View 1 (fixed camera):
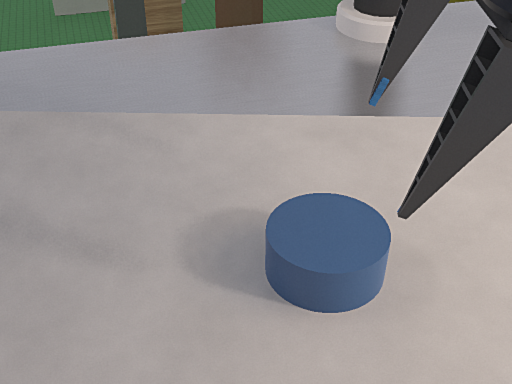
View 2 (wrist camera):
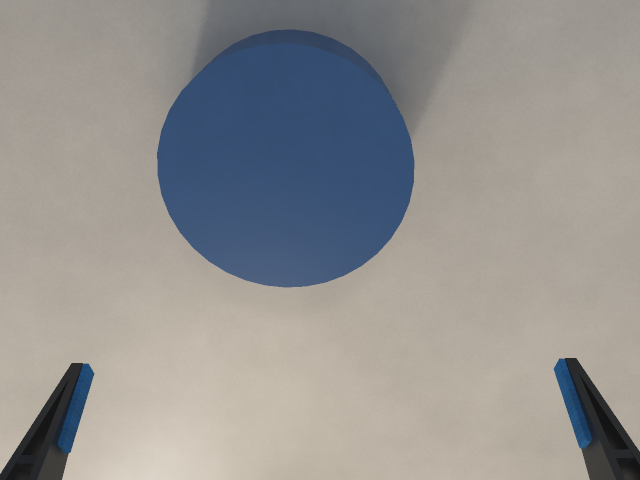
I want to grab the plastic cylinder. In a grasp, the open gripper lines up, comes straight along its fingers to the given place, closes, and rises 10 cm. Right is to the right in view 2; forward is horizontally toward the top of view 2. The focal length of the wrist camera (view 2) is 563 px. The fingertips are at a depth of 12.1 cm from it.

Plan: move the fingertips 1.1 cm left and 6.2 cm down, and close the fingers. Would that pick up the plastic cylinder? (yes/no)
no

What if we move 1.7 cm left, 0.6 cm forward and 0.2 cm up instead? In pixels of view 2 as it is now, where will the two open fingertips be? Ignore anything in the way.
[3, 351] and [482, 346]

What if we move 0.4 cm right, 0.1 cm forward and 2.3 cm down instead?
[139, 304] and [536, 299]
